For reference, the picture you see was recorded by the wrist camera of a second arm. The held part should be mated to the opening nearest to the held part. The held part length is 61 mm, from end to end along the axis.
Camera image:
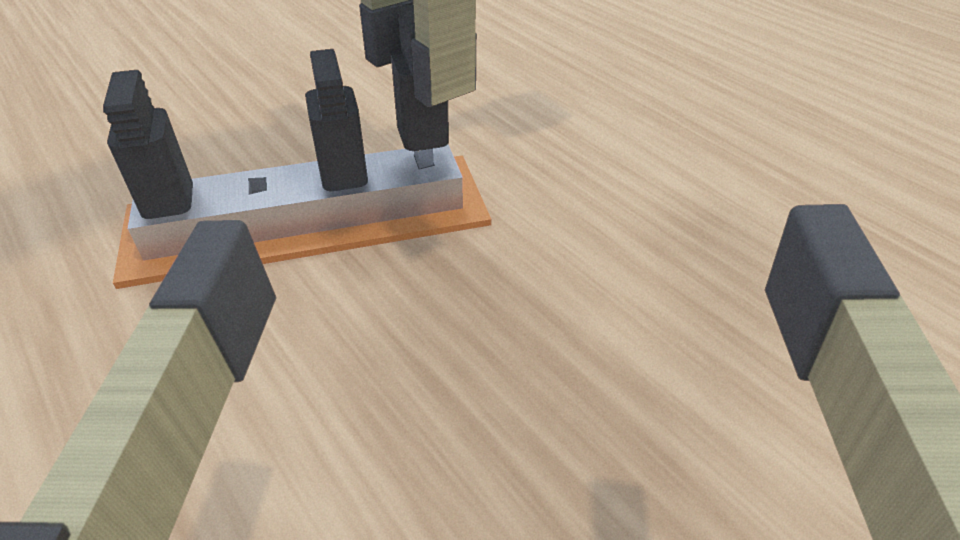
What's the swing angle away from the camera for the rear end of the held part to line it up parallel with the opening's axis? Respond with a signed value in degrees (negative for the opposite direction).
0
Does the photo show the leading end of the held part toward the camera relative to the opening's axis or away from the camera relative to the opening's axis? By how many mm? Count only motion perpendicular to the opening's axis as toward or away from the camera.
Toward, 0.3 mm
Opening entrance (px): (424, 160)
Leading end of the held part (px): (424, 160)
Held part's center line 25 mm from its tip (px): (421, 108)
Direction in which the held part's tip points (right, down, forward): [-0.02, 0.71, 0.70]
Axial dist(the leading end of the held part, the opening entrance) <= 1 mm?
Yes
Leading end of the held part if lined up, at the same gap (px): (424, 160)
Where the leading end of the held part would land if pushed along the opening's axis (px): (424, 161)
